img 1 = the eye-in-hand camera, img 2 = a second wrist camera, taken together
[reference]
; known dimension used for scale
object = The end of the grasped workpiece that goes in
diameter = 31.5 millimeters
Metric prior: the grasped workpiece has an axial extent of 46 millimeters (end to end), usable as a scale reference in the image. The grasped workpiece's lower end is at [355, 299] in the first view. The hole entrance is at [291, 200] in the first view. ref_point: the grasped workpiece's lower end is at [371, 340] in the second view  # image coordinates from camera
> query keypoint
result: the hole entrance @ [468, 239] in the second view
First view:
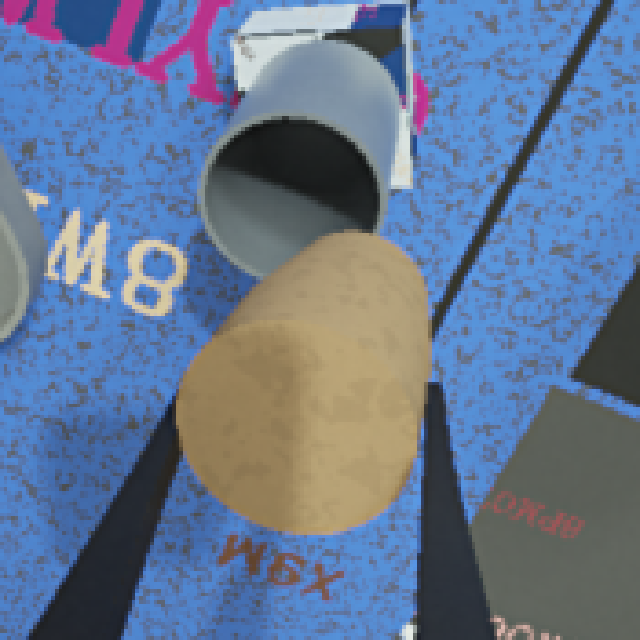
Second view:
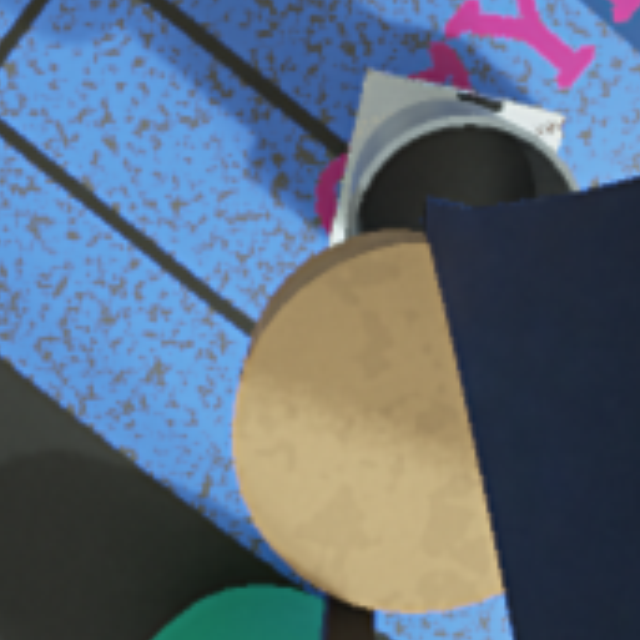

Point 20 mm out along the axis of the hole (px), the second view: [482, 266]
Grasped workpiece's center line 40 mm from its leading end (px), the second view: [416, 419]

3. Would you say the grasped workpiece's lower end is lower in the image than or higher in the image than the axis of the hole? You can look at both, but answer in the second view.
Lower

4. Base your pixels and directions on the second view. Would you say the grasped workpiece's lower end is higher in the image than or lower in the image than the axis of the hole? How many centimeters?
Lower, 0.98 cm

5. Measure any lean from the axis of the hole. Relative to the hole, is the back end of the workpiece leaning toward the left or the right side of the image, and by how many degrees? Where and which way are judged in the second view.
Toward the right side, 6 degrees

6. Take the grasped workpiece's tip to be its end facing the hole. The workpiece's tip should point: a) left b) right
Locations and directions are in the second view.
b
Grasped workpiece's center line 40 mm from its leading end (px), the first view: [303, 412]

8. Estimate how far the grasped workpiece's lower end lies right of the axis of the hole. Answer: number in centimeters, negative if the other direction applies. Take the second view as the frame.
-1.36

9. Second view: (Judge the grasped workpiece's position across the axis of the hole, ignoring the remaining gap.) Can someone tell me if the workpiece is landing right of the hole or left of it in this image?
It's landing left of it.

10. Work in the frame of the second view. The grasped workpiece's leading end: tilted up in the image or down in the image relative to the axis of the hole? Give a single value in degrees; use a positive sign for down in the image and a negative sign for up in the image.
4
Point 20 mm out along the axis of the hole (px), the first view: [275, 246]
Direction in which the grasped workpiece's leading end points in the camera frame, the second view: [-0.07, -0.14, 0.99]
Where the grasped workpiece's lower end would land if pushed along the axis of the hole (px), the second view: [371, 306]
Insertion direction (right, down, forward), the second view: [0.03, -0.22, 0.98]
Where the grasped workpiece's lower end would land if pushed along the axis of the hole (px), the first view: [364, 253]

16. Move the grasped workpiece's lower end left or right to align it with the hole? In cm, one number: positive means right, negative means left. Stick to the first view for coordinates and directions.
-1.53

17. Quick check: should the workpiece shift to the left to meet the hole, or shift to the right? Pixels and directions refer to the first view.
It should shift to the left.
